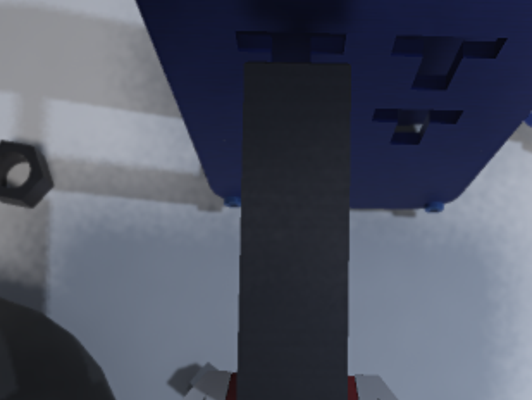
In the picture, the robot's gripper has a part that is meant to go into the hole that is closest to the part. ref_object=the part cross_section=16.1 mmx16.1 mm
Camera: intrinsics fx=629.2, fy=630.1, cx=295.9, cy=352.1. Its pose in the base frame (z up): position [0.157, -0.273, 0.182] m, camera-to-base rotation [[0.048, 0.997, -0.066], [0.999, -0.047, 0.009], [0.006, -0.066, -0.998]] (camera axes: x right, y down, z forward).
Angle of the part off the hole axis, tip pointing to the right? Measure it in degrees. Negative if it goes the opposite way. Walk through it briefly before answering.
Tip at (297, 86)
50 mm back along its center line: (292, 394)
If it were straight, that would be at (289, 394)
The difference has a component of 2.7 px to the right
At about 6.34 px/mm, that's 2.7 / 6.34 = 0.4 mm
Its tail end leans asin(0.4 / 50) = 0° that way
Answer: 0

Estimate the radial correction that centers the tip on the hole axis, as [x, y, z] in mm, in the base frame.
[-0.1, -1.2, 0.0]

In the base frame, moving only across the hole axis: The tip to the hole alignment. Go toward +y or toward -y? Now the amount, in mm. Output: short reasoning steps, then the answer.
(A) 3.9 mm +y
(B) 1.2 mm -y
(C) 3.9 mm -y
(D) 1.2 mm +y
Move to the right ≈ -1.2 mm, along [0.07, 1.00, -0.01]
Move away from the viewer ≈ 0.1 mm, along [0.00, -0.01, -1.00]
y: -1.2 × 1.0 + 0.1 × -0.01 = -1.2 mm
Answer: B

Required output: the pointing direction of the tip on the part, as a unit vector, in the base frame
[-1.00, 0.06, 0.00]
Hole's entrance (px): (290, 61)
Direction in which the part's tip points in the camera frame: [0.02, -1.00, 0.06]
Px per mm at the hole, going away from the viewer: 3.2
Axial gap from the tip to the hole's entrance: 4.1 mm
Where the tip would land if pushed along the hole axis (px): (298, 61)
